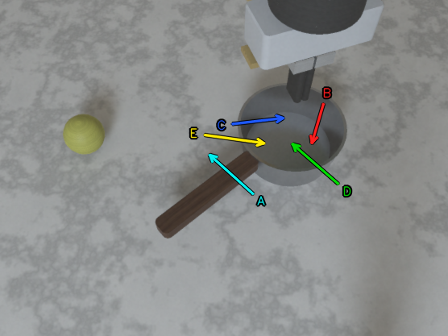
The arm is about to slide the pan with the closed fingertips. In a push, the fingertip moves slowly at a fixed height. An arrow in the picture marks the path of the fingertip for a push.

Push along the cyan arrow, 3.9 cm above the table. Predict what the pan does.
It slides, and turns clockwise by about 30° (seen from above).
